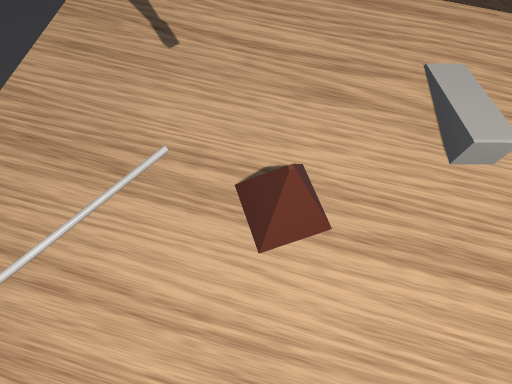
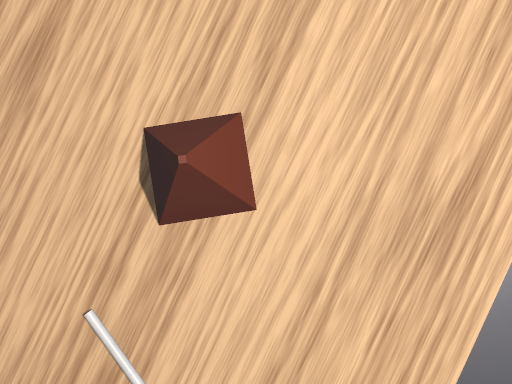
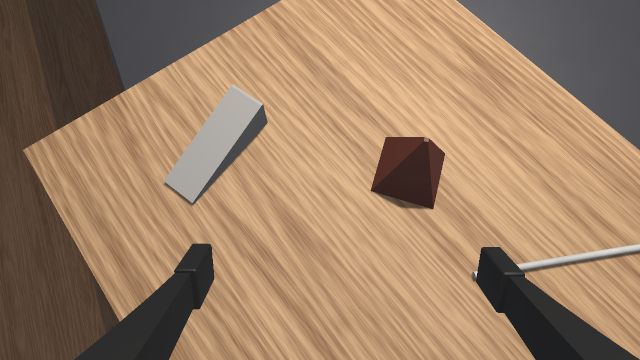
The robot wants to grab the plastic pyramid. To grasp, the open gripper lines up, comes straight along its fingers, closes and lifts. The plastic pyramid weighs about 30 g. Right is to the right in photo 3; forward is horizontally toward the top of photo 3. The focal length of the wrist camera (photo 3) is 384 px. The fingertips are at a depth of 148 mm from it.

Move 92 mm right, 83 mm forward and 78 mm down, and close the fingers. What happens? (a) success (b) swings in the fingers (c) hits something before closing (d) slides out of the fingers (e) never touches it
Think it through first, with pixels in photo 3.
Open fingertips: (396, 154) and (552, 155)
Their height above the table: 21 mm
Way in: a finger hits the plastic pyramid at (400, 163).
Answer: c
